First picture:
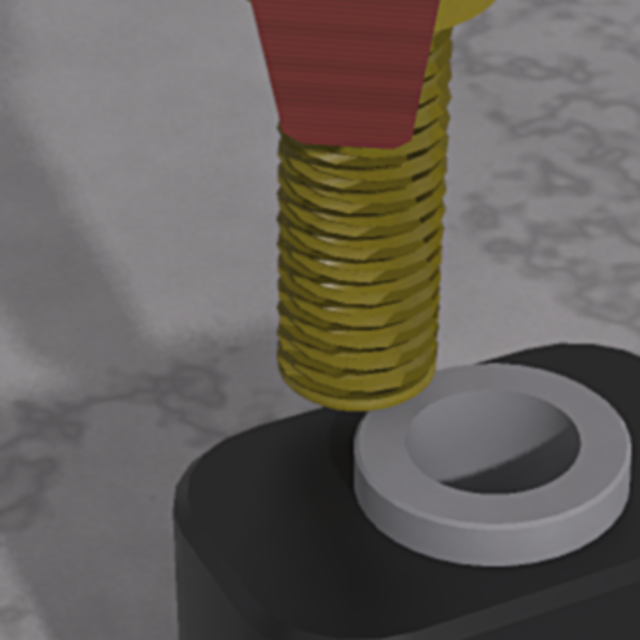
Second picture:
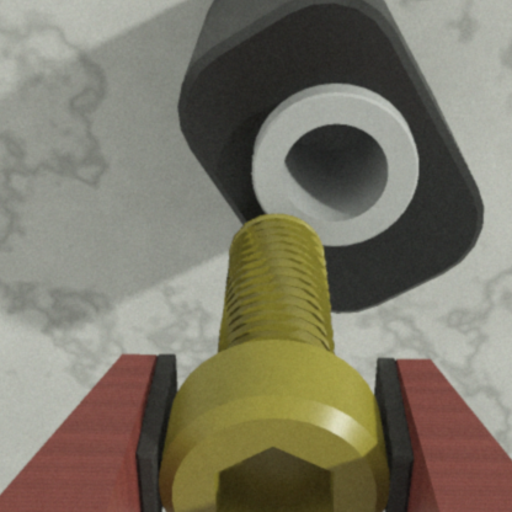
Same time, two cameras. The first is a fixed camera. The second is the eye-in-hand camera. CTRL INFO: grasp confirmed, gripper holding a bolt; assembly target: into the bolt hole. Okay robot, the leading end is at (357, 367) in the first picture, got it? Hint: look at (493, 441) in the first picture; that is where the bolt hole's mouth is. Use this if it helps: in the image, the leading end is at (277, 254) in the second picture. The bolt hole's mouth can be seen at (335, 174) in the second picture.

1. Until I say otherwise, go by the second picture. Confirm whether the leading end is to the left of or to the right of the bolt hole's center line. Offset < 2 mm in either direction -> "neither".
Left
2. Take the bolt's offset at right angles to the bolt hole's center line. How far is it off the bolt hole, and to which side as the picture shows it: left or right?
10 mm to the left
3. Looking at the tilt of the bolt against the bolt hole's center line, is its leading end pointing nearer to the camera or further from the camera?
Further
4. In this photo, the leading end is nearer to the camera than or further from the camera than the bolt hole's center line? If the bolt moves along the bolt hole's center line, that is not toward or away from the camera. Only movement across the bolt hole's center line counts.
Further
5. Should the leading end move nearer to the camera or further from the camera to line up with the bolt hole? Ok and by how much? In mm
13 mm nearer
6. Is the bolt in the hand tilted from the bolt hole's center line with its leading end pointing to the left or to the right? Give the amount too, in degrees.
0 degrees
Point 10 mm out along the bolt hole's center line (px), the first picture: (495, 355)
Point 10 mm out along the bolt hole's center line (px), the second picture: (338, 201)
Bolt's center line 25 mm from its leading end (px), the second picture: (276, 338)
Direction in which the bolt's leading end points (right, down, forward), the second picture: [0.00, -0.47, 0.88]
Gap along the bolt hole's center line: 1 mm
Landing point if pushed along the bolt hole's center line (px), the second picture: (277, 250)
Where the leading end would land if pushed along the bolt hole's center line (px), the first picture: (357, 378)
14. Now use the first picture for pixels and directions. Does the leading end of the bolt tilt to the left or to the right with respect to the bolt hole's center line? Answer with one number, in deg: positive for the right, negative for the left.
-1
